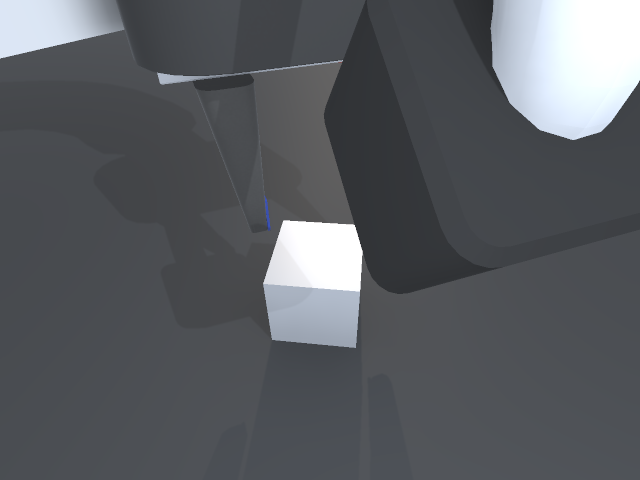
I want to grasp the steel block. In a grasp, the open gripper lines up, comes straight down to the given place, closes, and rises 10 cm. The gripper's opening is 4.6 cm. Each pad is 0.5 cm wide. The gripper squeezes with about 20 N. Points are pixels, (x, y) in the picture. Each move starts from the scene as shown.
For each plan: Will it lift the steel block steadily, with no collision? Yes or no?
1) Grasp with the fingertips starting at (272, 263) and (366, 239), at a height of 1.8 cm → No
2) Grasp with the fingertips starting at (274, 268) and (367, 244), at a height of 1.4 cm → No
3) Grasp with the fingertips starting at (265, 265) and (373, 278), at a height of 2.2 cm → Yes
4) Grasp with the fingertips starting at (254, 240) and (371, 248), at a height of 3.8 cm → No
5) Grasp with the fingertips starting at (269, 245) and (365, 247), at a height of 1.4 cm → No
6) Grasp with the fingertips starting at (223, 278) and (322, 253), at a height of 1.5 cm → No
